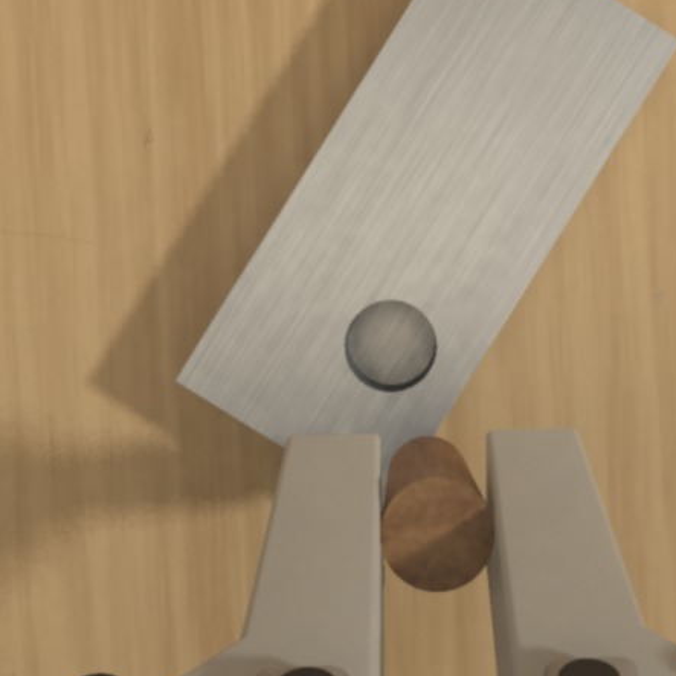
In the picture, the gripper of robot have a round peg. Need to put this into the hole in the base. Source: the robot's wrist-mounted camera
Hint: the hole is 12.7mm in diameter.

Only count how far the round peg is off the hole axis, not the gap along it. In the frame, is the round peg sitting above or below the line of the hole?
Below

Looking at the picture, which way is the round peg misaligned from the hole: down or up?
Down

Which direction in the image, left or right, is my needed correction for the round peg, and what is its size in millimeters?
Left, 5 mm

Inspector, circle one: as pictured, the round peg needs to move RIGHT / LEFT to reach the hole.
Left

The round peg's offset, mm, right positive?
5 mm

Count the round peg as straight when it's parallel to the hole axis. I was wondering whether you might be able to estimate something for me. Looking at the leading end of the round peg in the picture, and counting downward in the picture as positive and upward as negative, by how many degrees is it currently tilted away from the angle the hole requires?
+2°

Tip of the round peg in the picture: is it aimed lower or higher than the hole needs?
lower

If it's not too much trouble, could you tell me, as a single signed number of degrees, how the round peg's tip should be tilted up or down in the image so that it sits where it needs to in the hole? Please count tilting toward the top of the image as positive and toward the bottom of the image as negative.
+2°
